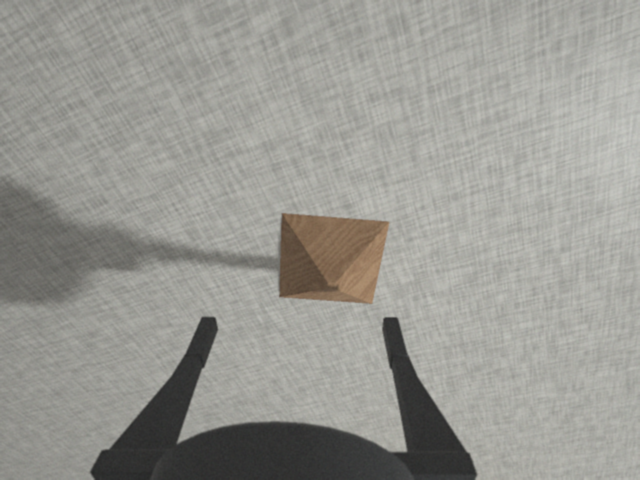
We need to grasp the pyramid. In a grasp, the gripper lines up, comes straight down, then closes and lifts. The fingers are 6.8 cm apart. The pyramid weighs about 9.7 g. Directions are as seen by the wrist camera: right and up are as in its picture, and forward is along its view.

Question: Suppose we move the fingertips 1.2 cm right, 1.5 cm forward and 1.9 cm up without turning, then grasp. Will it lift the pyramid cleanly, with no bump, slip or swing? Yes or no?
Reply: No

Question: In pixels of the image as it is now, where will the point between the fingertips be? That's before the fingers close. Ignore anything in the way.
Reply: (328, 274)

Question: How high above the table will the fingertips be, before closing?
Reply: 1.2 cm

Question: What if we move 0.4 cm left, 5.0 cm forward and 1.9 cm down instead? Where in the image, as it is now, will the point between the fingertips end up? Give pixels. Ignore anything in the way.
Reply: (298, 334)

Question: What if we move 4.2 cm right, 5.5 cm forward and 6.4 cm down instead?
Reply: (378, 411)
